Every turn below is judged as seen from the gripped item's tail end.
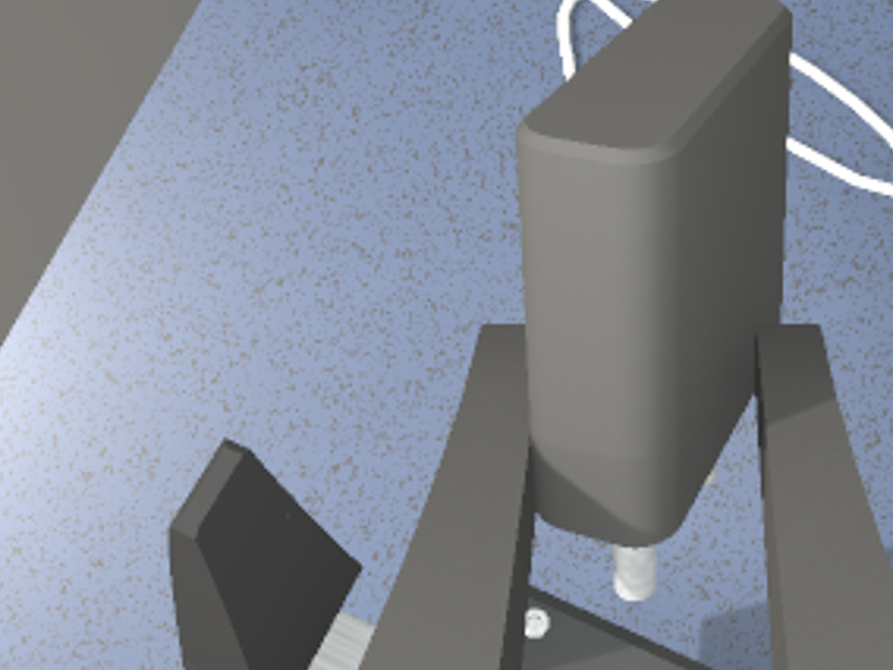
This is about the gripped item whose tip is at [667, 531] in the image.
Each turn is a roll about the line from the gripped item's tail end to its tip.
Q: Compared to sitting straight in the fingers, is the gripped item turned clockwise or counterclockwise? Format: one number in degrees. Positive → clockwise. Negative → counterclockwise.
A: 21
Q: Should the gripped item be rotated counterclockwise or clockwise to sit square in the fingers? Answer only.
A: counterclockwise
